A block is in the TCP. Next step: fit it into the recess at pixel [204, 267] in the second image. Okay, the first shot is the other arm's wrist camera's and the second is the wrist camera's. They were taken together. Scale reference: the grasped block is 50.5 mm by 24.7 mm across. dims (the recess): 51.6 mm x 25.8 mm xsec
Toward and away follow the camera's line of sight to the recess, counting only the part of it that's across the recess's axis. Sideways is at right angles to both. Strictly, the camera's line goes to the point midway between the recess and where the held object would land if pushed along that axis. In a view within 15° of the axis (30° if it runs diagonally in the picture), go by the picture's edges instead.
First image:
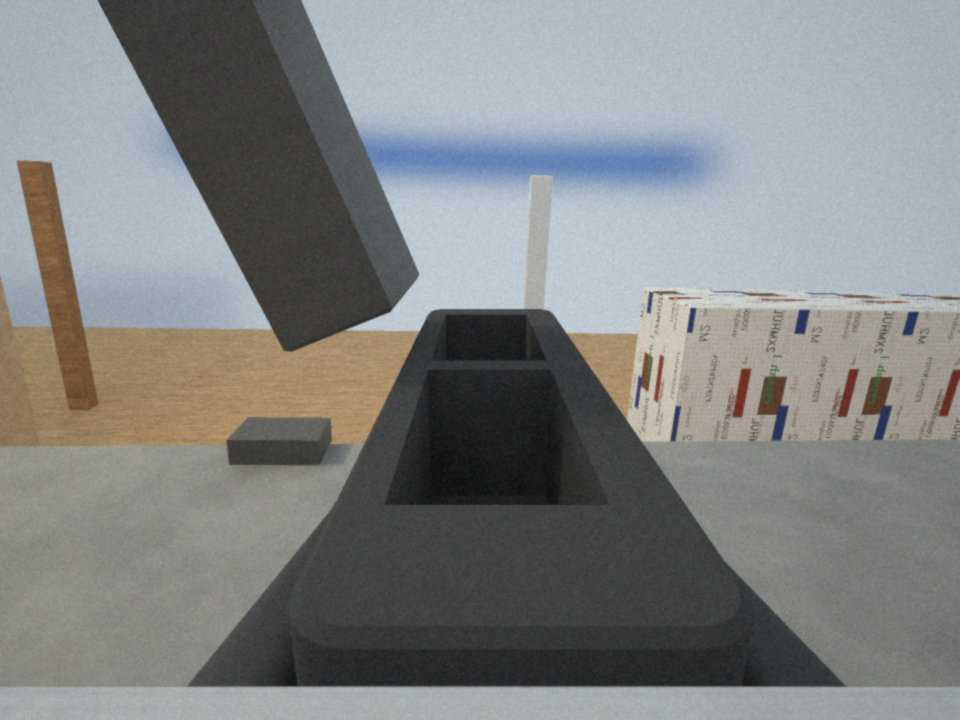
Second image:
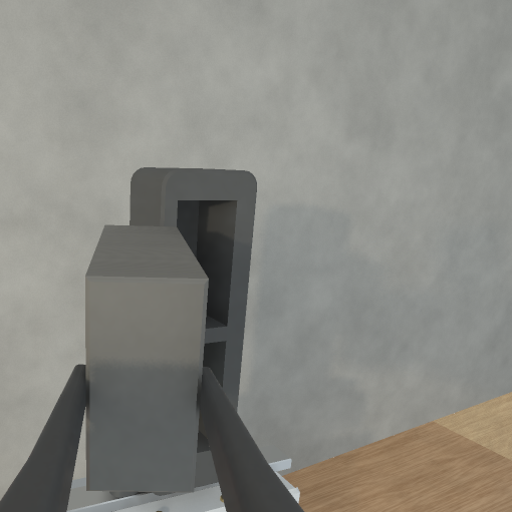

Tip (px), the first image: (365, 309)
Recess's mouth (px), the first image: (487, 333)
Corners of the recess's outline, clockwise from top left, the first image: (445, 314), (526, 314), (546, 360), (430, 360)
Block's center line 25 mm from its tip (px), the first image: (320, 213)
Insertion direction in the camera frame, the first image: [0.00, 0.96, 0.28]
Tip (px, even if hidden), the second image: (138, 295)
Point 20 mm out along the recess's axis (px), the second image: (231, 277)
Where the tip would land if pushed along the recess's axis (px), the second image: (130, 290)
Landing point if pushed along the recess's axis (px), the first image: (367, 340)

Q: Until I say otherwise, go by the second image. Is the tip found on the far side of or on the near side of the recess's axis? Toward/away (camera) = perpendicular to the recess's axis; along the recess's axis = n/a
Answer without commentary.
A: Near side

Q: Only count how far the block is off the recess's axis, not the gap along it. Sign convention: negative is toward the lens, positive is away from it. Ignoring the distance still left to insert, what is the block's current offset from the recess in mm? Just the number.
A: -24.4

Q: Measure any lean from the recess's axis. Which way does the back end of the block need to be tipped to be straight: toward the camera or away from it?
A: The back end needs to be tipped away from the camera.
